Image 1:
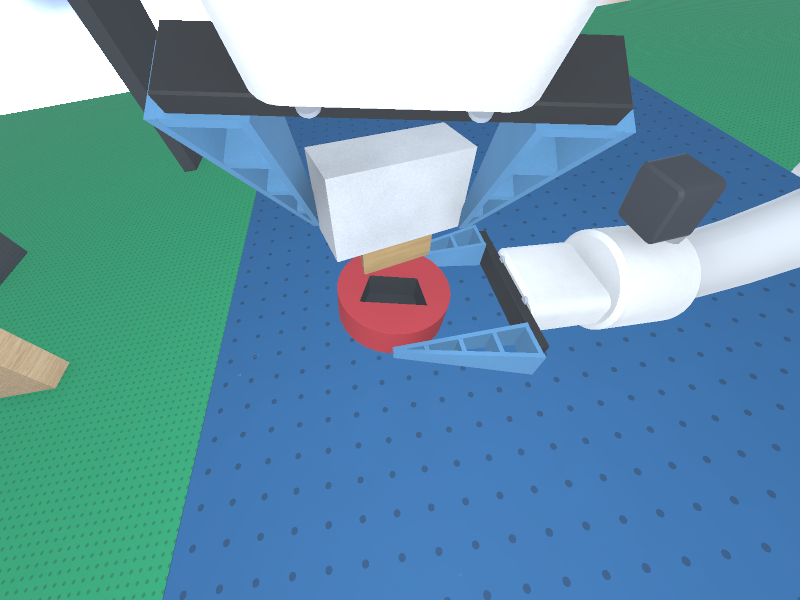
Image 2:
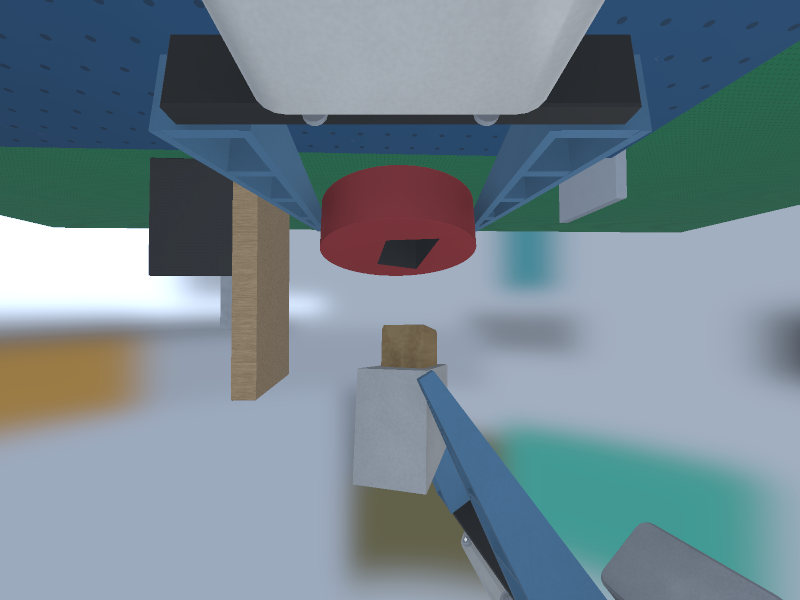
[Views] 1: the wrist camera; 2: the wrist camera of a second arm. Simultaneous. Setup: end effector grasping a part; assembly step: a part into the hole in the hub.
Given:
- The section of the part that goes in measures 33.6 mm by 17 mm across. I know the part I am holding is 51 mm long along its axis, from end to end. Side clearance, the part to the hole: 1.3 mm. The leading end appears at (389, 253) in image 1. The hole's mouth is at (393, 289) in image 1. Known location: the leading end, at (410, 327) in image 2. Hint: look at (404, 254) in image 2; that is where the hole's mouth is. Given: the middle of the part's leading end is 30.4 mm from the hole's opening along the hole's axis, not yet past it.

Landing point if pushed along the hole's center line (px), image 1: (385, 293)
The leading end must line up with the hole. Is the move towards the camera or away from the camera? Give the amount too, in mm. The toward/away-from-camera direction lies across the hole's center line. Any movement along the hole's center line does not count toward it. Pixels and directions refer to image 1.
3.8 mm away
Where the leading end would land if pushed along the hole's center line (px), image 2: (409, 258)
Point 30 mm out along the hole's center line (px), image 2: (405, 324)
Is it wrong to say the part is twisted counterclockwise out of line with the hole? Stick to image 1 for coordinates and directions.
No
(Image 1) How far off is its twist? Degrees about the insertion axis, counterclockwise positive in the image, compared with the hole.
+26
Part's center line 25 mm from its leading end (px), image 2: (410, 389)
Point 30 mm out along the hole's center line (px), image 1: (399, 250)
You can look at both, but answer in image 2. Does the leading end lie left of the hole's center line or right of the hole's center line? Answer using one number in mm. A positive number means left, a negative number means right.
-2.3
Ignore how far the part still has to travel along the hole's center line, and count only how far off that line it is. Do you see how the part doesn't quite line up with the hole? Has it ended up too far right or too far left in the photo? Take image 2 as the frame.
It's ended up too far right.
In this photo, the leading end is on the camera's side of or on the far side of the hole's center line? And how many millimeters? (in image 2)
5.3 mm to the far side
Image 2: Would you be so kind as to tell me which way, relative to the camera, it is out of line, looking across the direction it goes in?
Away from the camera
